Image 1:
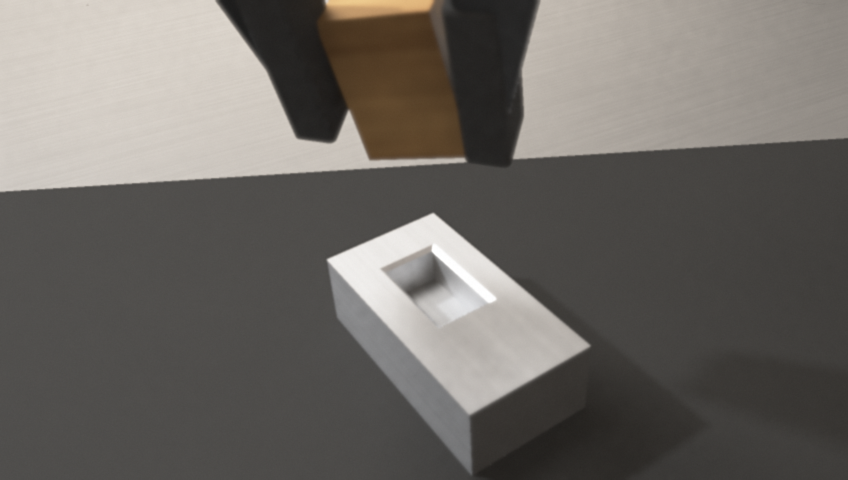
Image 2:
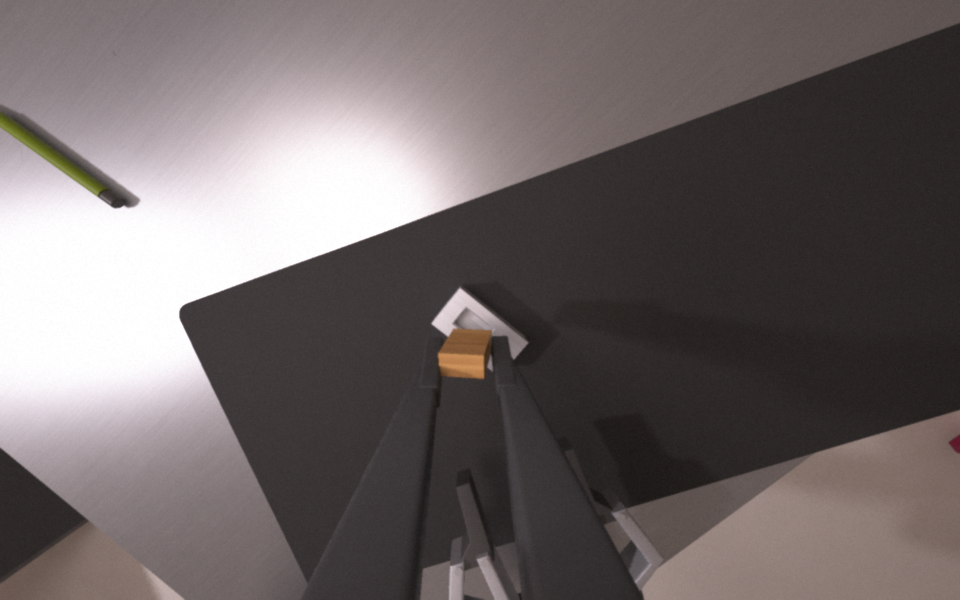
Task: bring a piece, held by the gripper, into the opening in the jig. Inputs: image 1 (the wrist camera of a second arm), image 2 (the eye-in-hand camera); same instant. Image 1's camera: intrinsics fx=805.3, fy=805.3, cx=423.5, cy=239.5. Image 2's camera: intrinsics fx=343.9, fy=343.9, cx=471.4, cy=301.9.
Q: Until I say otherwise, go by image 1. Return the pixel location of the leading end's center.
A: (427, 140)
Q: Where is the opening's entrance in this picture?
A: (435, 283)
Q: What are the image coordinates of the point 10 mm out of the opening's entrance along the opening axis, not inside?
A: (433, 244)
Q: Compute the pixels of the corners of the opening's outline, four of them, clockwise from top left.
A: (385, 269), (432, 247), (489, 298), (439, 323)
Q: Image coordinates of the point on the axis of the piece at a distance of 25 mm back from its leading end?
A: (386, 15)
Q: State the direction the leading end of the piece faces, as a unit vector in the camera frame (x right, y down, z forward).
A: [0.26, 0.70, 0.66]
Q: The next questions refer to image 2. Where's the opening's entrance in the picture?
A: (473, 326)
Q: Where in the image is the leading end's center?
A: (472, 339)
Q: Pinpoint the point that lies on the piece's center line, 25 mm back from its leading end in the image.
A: (462, 362)
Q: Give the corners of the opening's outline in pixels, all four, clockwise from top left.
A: (466, 308), (492, 329), (480, 344), (453, 323)
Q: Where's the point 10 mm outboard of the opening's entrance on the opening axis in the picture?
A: (473, 330)
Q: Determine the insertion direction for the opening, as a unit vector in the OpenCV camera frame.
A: [0.01, -0.16, 0.99]
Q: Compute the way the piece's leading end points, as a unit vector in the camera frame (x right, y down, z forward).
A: [0.17, -0.30, 0.94]
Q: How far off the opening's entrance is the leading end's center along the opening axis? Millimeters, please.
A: 32.7 mm
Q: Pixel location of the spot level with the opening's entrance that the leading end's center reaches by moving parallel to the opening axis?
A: (473, 324)
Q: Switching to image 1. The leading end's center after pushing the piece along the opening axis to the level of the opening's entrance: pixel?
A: (436, 279)
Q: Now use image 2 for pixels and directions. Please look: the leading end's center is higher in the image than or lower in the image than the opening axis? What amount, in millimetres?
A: Higher, 1.2 mm
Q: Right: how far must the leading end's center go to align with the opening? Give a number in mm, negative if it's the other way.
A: 0.2
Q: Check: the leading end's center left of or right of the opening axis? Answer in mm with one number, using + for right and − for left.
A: -0.2
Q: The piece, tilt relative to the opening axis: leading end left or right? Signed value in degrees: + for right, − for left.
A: 9
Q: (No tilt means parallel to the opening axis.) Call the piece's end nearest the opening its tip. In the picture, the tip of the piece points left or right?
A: right
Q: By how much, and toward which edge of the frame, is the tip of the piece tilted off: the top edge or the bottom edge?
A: 9° toward the top edge
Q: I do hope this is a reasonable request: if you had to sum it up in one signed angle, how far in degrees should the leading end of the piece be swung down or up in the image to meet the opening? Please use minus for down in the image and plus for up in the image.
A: -9°
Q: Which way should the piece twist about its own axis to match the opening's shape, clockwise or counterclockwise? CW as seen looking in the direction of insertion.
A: Clockwise
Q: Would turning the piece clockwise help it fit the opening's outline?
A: Yes.
